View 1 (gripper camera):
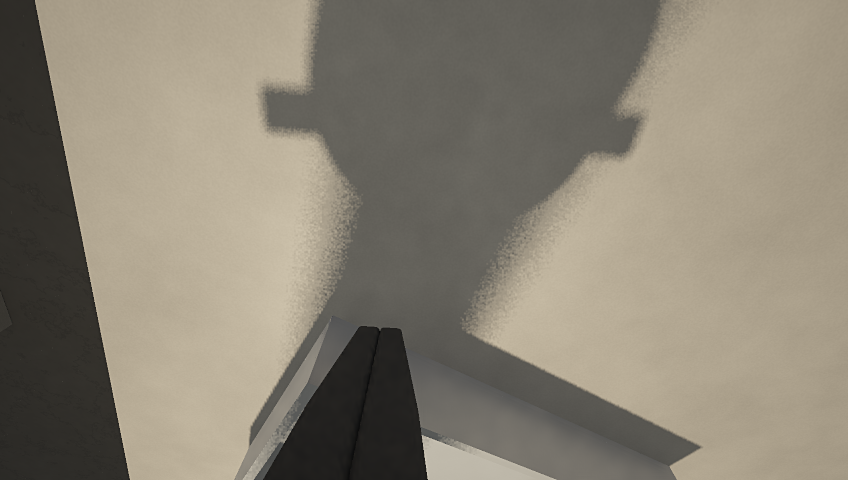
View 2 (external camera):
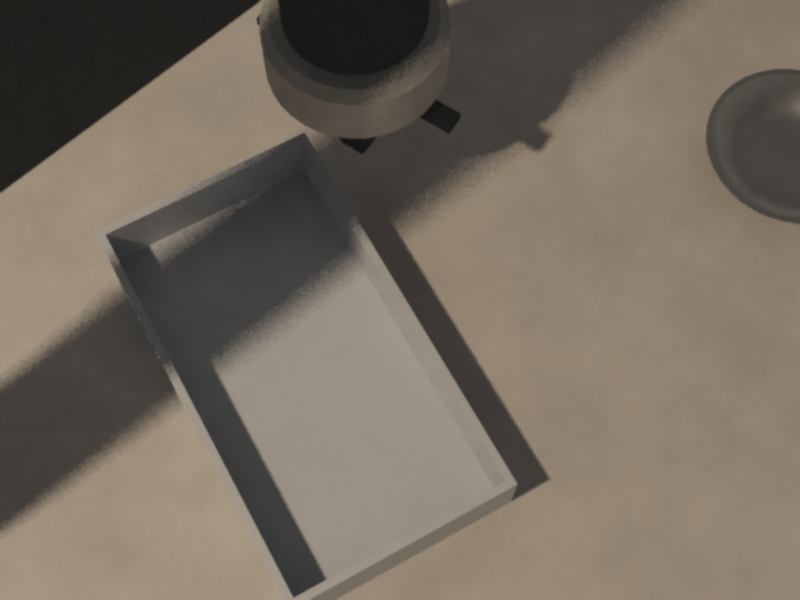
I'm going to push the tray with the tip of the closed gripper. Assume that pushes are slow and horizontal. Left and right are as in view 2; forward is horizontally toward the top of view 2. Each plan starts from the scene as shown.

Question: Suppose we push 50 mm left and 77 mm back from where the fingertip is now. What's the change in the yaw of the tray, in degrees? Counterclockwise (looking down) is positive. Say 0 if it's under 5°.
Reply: 26

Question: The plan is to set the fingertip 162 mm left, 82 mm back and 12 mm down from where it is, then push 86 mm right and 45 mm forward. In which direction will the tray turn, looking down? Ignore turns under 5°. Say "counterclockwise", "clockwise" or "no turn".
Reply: clockwise

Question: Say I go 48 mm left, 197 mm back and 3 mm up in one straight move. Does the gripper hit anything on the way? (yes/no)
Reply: yes

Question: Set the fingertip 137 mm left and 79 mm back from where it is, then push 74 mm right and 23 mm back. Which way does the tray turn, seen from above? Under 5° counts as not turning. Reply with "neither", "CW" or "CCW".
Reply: CW

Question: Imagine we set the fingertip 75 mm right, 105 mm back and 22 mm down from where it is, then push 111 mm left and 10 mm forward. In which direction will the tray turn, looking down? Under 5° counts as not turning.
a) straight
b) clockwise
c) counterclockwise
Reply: c

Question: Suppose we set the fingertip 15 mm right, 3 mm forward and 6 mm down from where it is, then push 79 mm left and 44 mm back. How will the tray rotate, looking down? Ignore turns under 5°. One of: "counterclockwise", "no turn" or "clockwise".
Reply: counterclockwise

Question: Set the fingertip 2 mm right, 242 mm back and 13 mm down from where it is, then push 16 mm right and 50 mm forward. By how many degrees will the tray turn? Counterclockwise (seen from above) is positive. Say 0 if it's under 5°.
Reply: 11

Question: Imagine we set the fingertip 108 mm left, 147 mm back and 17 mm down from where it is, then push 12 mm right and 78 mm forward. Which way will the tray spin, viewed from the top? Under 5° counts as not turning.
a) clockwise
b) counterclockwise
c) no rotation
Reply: a

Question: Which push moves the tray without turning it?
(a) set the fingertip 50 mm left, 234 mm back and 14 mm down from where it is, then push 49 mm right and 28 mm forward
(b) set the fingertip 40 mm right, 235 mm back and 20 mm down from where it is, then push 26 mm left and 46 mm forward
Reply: (b)

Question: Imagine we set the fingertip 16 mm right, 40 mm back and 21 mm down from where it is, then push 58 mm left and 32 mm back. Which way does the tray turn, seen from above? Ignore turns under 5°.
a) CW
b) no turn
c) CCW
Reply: c
